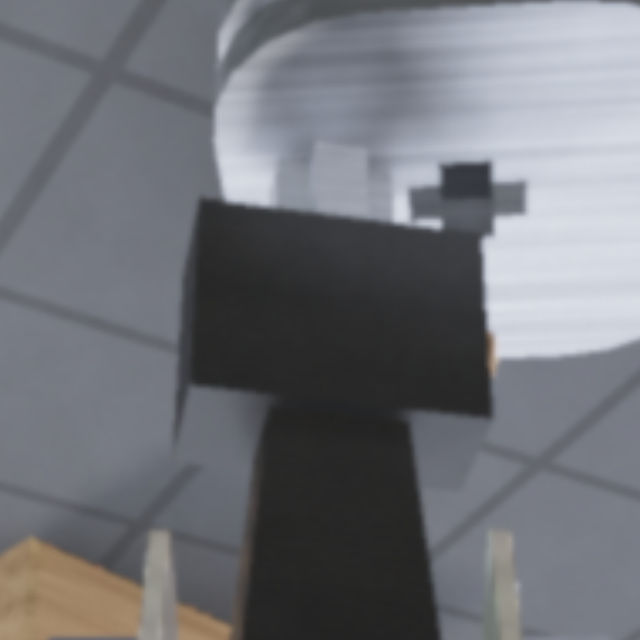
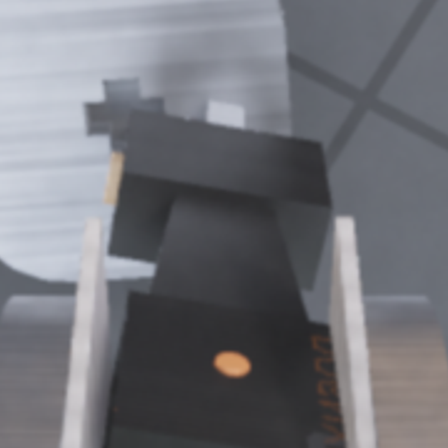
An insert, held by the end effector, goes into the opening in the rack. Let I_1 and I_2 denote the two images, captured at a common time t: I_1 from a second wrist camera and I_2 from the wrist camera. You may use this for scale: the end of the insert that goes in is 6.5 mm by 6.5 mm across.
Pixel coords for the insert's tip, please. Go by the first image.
(330, 181)
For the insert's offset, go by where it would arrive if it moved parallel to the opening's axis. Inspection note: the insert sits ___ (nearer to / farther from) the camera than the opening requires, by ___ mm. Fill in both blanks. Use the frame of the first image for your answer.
Nearer to, 2.2 mm
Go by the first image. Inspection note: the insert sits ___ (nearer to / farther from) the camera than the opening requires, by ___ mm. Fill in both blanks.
Nearer to, 2.2 mm
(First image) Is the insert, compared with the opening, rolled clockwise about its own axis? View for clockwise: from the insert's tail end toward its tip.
Yes
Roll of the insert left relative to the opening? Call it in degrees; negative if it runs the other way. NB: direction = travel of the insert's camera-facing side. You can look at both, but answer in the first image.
-16
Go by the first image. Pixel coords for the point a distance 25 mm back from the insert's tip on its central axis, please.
(330, 569)
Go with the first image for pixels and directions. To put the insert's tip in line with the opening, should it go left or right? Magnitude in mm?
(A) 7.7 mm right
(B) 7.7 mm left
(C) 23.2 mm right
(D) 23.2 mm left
A
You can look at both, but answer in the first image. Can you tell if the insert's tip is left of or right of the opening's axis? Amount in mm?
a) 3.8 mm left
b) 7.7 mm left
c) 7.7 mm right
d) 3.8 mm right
b
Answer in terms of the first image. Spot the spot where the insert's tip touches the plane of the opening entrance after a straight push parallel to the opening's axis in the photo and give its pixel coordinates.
(330, 179)
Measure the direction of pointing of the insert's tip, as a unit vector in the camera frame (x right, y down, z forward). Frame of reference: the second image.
[0.00, -0.37, 0.93]
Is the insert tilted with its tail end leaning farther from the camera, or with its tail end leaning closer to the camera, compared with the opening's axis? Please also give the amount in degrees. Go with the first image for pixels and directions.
0°
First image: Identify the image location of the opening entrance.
(467, 201)
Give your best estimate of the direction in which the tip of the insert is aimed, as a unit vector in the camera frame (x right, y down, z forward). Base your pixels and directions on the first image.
[0.00, -0.81, 0.58]
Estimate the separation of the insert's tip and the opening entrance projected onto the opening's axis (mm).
0.2 mm
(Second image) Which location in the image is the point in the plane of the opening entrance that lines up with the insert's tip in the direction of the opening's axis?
(218, 137)
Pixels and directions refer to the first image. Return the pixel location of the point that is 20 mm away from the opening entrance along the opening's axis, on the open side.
(483, 499)
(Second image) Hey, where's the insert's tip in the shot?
(218, 138)
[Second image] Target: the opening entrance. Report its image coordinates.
(124, 116)
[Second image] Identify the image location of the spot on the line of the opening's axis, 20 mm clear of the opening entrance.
(107, 223)
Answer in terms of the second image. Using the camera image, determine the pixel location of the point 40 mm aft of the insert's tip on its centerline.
(218, 407)
